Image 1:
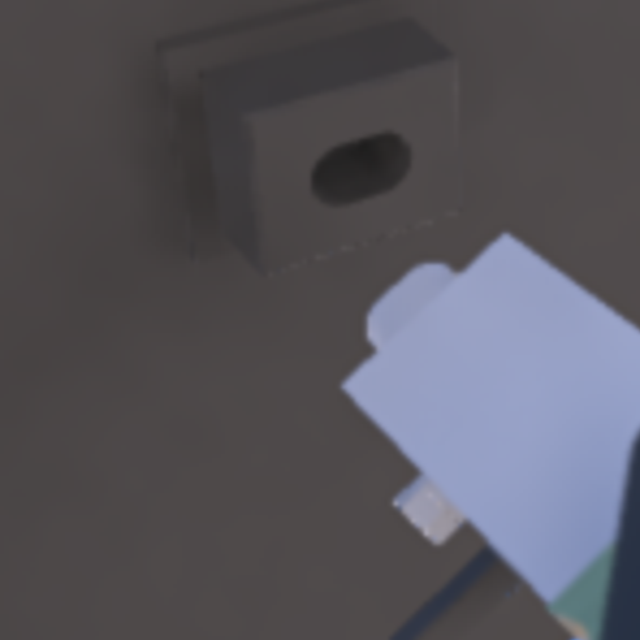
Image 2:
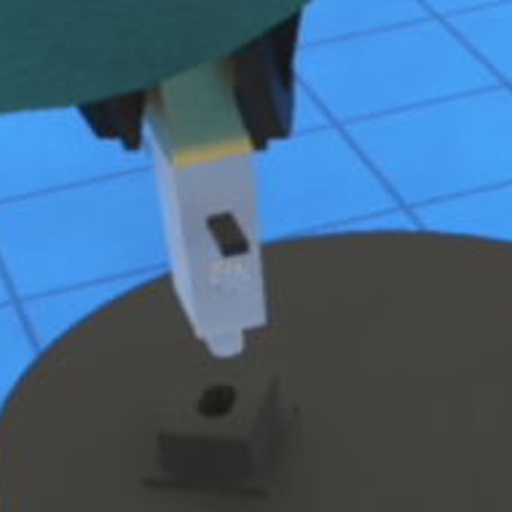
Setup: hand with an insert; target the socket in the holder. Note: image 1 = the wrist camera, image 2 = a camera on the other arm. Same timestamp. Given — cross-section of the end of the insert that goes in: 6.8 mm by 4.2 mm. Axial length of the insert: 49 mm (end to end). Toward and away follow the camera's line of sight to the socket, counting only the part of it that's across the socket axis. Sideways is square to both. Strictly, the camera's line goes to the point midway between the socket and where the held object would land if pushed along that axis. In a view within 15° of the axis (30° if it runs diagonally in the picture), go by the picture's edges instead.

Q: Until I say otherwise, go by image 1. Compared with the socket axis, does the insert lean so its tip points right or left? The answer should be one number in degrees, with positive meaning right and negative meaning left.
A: -3
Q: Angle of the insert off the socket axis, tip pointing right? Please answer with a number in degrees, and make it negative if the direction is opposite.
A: -3
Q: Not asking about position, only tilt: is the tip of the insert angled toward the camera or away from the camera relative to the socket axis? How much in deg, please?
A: 1° away
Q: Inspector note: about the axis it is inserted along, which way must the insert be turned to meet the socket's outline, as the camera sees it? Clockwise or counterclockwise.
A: clockwise
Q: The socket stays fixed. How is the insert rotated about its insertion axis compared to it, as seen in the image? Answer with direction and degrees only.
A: counterclockwise 29 degrees
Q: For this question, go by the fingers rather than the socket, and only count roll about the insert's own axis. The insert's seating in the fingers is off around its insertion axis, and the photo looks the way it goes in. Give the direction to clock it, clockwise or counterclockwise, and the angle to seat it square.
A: clockwise, 24°
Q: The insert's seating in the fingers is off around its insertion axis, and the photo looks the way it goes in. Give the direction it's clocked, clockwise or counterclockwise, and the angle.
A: counterclockwise, 24°
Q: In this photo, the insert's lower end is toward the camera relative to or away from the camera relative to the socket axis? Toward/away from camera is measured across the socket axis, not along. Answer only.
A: Away
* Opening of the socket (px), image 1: (362, 169)
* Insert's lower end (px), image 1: (409, 304)
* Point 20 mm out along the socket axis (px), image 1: (523, 328)
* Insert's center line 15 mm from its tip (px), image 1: (544, 424)
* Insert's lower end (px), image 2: (224, 343)
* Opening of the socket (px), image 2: (217, 401)
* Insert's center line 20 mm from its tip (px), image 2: (205, 198)
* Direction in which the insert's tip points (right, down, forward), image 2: [0.13, 0.77, 0.63]
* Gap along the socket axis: 1.12 cm
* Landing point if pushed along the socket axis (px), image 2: (231, 415)
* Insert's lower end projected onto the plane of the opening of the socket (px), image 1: (324, 216)
